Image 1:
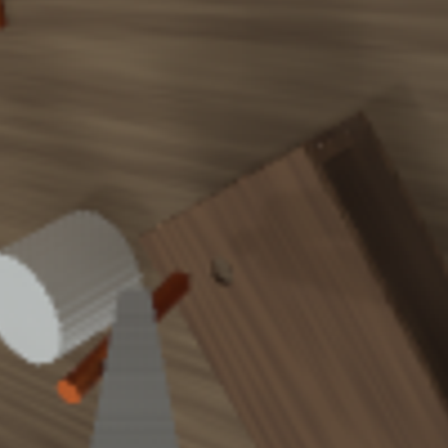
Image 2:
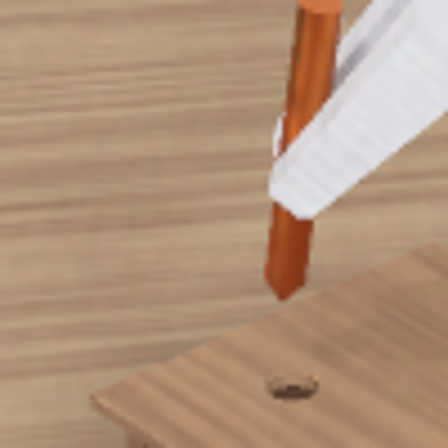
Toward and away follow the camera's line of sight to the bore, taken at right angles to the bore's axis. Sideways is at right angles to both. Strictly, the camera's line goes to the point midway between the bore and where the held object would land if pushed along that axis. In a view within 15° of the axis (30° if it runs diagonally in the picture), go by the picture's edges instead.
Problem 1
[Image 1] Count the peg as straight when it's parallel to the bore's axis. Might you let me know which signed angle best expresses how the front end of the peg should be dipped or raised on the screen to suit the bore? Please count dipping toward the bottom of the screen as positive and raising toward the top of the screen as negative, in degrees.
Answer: +9°
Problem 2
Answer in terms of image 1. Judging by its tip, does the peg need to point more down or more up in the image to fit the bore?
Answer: down
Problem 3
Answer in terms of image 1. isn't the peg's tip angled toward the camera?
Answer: no
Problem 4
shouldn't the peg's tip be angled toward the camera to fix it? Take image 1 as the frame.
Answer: yes
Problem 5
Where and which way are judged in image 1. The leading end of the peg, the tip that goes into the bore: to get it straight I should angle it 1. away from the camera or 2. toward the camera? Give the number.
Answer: 2
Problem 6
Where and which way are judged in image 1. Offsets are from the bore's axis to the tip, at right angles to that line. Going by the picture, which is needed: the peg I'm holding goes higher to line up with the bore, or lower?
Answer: lower
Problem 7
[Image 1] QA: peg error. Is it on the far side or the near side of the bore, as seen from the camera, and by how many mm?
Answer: Near side, 2 mm
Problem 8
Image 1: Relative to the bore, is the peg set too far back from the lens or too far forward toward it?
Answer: Too far forward toward the lens, 2 mm.
